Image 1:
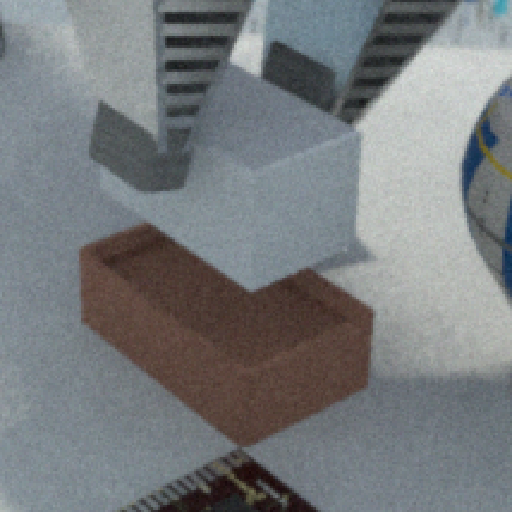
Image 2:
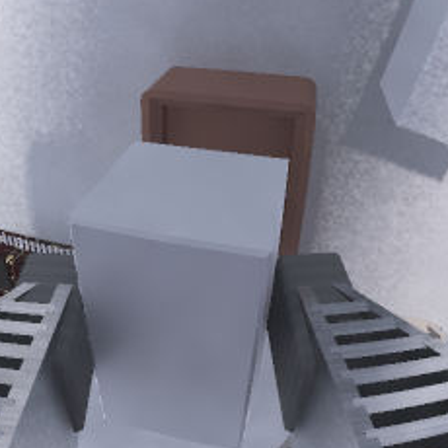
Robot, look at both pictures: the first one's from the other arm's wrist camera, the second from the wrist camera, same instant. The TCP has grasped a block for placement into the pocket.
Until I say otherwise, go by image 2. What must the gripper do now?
It's lined up and straight, so slide it straight in.
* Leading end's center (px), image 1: [224, 218]
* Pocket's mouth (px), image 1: [222, 280]
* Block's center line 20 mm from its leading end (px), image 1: [225, 124]
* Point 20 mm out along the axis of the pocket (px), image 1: [224, 190]
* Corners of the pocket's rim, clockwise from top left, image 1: [99, 251], [200, 211], [352, 311], [247, 360]
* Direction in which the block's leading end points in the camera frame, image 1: [0.01, 0.86, 0.51]
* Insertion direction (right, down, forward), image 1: [0.00, 0.87, 0.50]
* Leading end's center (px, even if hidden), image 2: [206, 260]
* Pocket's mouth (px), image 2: [221, 219]
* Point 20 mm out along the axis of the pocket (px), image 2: [197, 283]
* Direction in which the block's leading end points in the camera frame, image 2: [0.27, -0.35, 0.90]
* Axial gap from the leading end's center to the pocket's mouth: 13.7 mm
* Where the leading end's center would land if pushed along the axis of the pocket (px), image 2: [221, 219]
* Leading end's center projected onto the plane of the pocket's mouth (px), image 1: [222, 280]
